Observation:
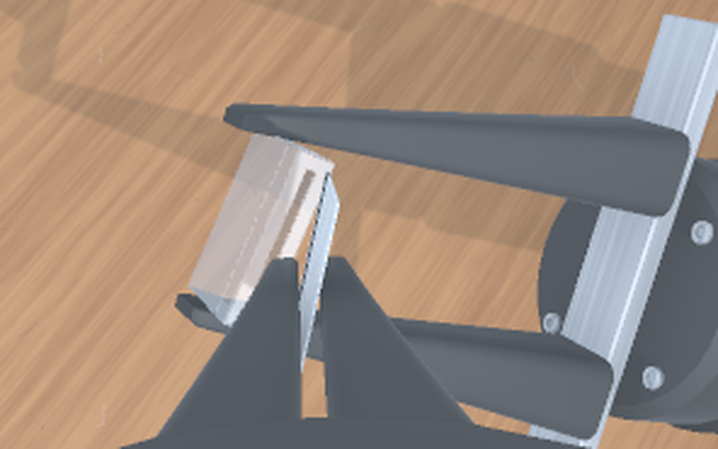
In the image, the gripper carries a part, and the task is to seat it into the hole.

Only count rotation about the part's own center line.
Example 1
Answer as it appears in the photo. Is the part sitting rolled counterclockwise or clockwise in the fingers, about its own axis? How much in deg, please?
Clockwise, 15°
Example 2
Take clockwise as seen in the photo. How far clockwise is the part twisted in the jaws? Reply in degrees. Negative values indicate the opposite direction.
15
